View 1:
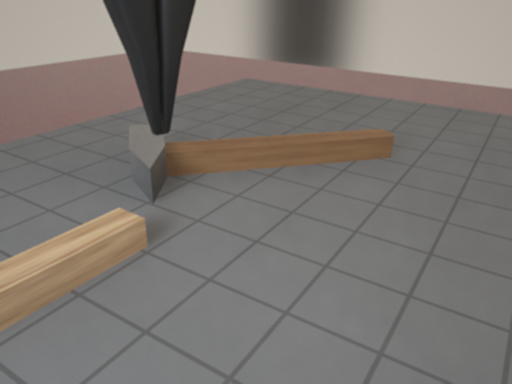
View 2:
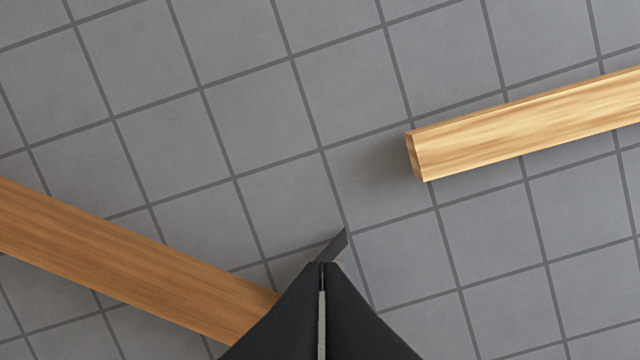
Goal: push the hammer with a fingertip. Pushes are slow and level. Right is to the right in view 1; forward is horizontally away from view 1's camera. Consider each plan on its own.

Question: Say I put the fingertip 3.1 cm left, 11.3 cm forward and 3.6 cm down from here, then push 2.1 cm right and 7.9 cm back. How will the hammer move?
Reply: It slides, and turns counterclockwise by about 25° (seen from above).

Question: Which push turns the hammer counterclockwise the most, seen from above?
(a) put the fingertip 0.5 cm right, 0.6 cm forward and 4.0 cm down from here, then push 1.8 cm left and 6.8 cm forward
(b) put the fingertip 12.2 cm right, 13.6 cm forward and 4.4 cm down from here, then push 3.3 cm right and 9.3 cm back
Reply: (a)

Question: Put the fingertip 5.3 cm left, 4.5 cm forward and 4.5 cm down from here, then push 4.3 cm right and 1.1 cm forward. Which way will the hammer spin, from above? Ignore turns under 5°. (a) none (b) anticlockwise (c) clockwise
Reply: a

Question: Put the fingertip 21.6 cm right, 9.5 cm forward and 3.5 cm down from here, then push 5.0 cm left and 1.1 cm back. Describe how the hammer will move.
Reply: It slides along with almost no turn.

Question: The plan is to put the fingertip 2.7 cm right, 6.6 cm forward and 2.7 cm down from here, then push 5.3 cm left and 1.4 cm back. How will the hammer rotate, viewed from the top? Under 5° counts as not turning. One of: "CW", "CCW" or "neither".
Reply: neither

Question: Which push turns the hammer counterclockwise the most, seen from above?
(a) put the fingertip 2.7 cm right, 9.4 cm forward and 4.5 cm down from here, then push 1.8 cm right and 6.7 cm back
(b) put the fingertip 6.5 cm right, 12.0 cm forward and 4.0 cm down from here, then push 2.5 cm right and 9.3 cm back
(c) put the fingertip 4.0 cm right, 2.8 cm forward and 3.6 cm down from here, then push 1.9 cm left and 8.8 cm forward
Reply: (c)
